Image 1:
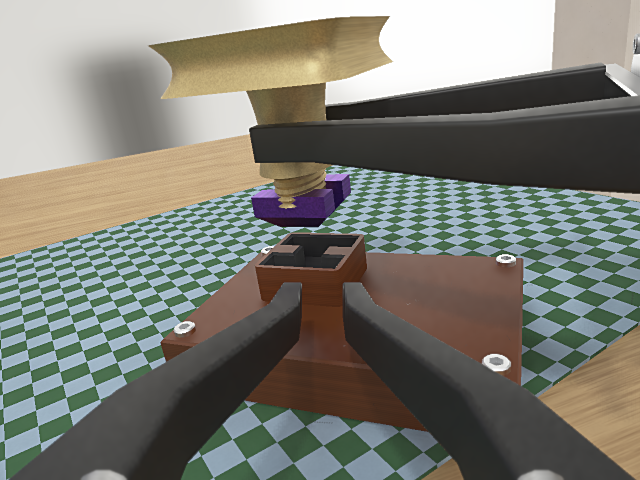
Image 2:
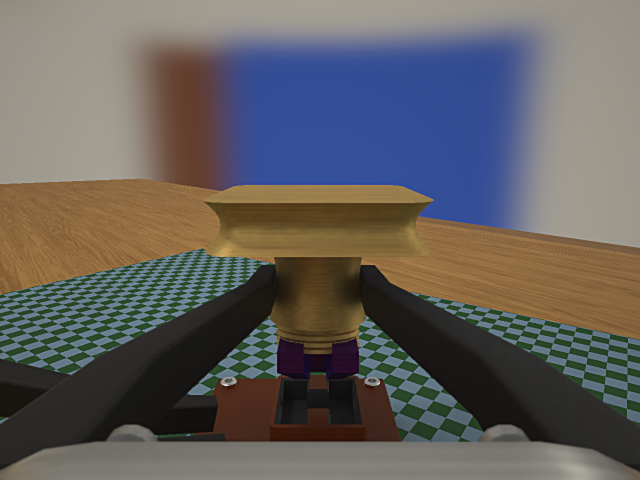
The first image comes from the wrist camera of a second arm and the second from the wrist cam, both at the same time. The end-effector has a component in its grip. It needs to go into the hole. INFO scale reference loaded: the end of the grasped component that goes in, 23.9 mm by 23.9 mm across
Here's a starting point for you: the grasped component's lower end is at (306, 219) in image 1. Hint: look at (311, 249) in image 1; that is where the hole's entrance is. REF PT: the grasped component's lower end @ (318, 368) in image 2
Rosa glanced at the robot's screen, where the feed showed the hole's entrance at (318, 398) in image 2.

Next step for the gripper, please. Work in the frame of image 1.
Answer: It's lined up and straight, so slide it straight in.

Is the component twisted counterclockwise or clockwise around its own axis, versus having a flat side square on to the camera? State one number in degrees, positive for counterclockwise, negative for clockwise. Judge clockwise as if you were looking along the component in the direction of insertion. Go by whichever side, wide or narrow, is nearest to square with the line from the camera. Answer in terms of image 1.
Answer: -25
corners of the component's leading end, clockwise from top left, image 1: (279, 226), (296, 212), (333, 212), (318, 227)
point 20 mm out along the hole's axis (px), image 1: (302, 192)
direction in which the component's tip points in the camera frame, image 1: [0.12, 0.92, 0.38]
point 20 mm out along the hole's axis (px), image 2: (318, 341)
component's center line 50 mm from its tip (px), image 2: (318, 215)
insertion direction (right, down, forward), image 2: [0.00, 0.98, 0.19]
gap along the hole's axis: 10.7 mm
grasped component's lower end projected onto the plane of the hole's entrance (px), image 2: (318, 398)
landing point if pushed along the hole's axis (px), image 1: (311, 249)
